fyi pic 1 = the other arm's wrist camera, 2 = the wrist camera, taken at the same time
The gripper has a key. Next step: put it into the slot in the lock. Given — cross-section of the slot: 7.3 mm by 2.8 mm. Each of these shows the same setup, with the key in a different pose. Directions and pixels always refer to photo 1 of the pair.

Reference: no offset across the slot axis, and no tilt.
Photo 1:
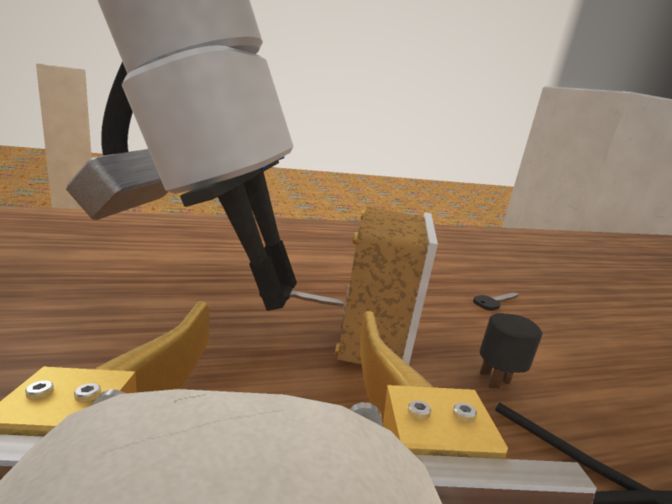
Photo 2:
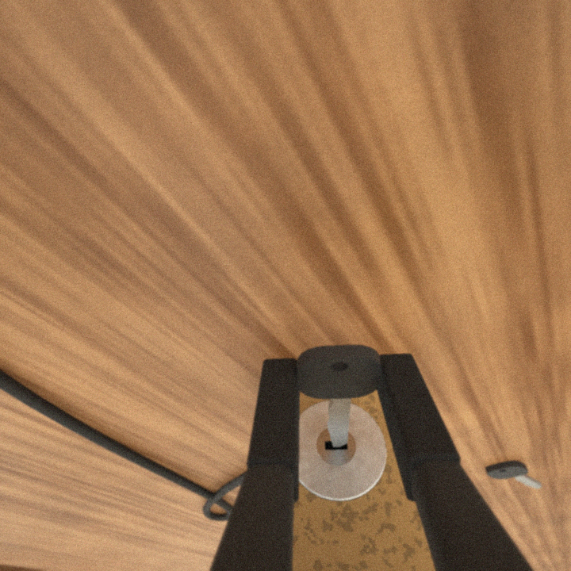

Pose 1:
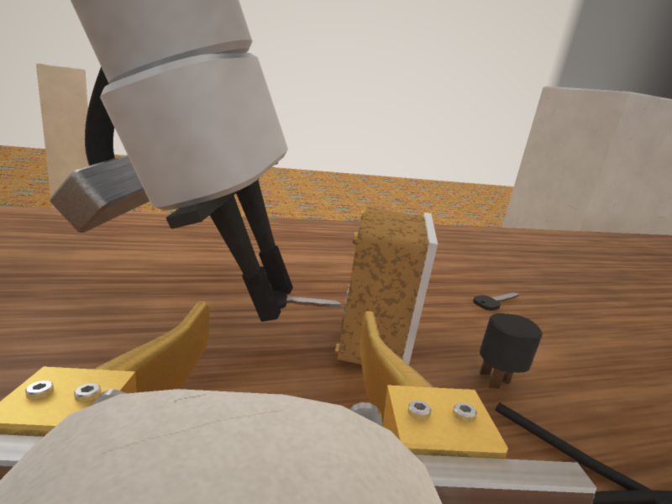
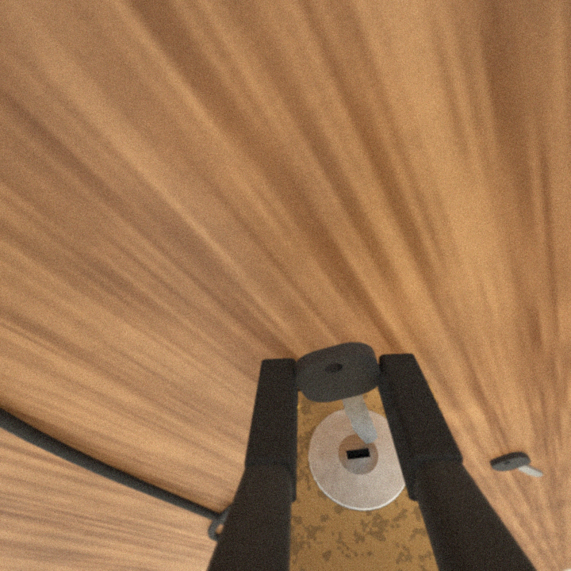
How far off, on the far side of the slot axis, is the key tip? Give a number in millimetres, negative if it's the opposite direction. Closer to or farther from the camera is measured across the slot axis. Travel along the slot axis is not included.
4
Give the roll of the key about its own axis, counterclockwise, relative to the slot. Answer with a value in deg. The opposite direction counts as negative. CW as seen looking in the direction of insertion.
1
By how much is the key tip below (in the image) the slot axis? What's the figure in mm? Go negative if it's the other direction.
1
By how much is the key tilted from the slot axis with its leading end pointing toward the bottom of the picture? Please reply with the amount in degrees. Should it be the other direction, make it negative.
-6

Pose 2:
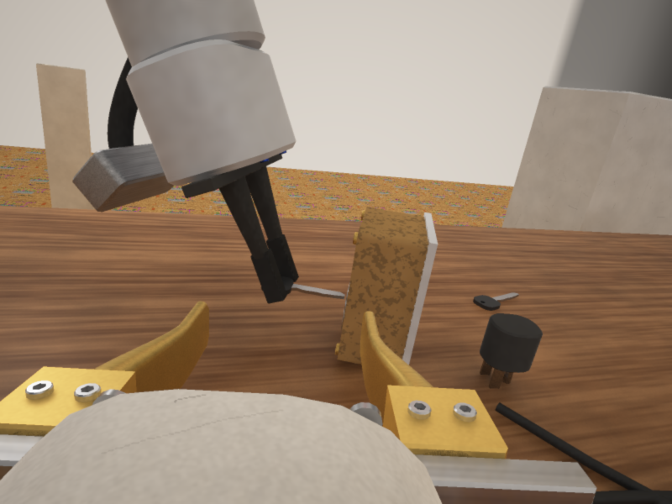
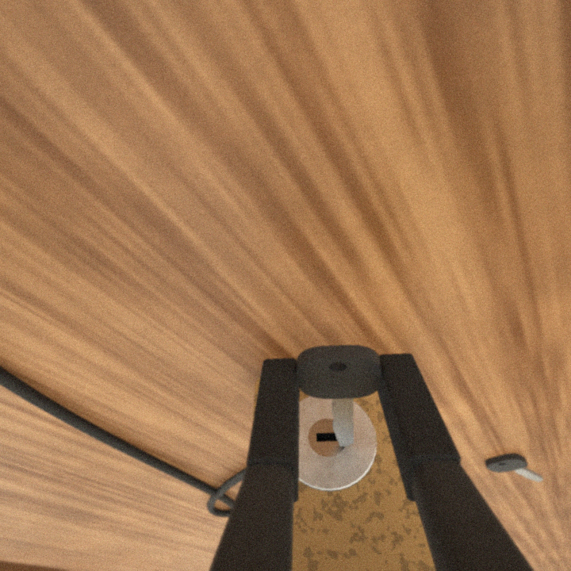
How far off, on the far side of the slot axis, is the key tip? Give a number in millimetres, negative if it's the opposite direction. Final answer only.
3
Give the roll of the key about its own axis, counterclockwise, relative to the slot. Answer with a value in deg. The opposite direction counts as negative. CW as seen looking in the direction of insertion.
-2
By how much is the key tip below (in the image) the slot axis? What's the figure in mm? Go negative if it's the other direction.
-5
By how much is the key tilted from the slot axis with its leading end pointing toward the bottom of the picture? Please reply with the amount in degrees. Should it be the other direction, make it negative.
-1

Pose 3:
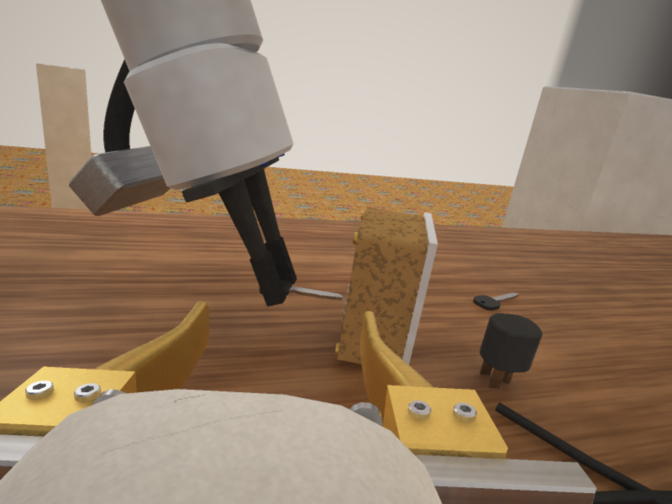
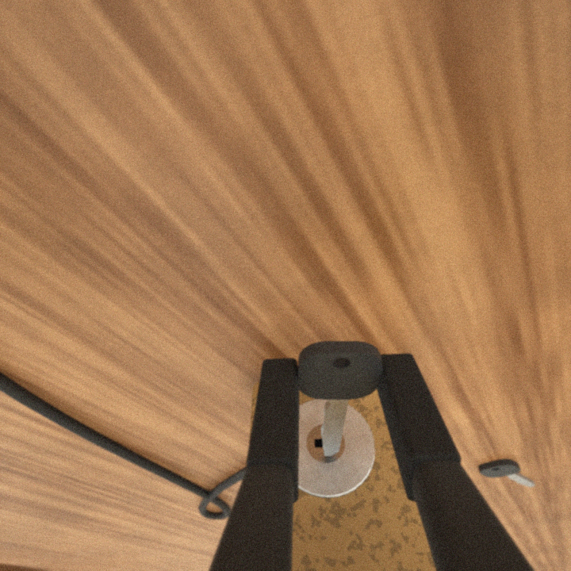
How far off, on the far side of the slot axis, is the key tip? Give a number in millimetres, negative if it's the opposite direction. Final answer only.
-2
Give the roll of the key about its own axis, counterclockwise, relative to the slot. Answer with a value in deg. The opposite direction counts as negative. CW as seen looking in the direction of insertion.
0
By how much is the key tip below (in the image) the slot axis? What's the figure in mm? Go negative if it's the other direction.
-4
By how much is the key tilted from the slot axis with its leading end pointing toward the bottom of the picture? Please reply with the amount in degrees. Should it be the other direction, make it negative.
-2

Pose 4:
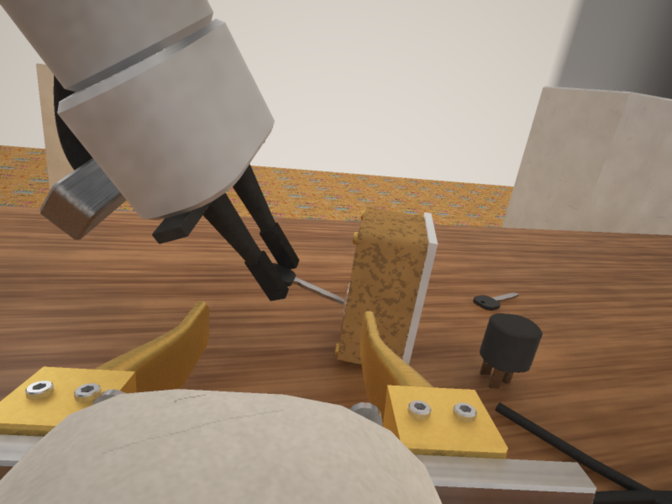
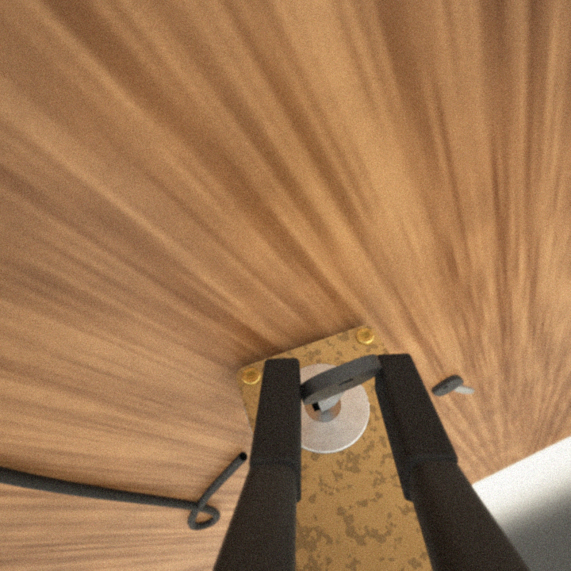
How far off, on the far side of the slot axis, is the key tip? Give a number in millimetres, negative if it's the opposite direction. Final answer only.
-1
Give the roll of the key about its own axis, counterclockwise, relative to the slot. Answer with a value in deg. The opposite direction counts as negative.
1
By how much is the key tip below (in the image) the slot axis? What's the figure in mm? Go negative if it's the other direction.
-1
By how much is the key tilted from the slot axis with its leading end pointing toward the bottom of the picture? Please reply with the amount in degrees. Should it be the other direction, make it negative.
13

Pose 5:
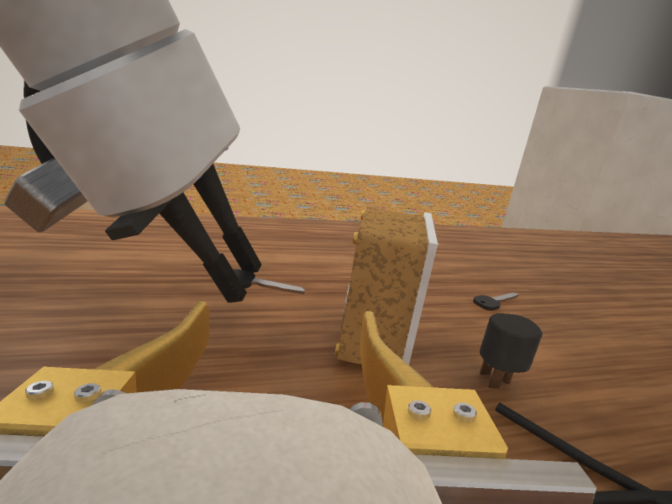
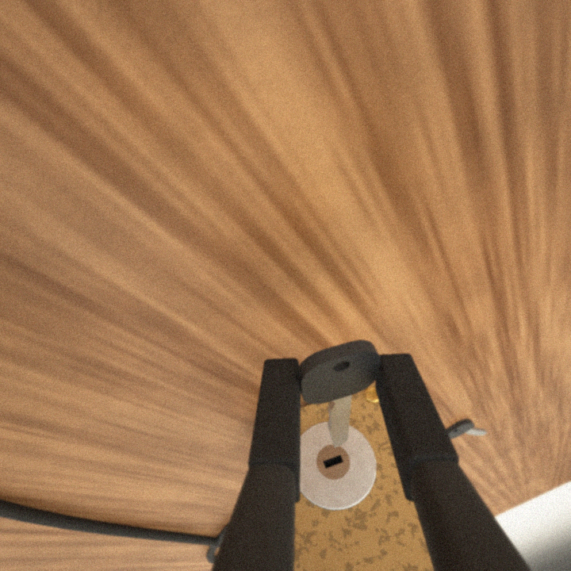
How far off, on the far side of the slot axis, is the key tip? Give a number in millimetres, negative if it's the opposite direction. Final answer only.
-2
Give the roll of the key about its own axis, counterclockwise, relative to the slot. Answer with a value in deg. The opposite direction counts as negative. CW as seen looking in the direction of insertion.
-2
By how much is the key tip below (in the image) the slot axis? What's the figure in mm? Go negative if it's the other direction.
-3
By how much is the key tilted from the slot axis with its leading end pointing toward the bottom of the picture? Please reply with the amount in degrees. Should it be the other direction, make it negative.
0
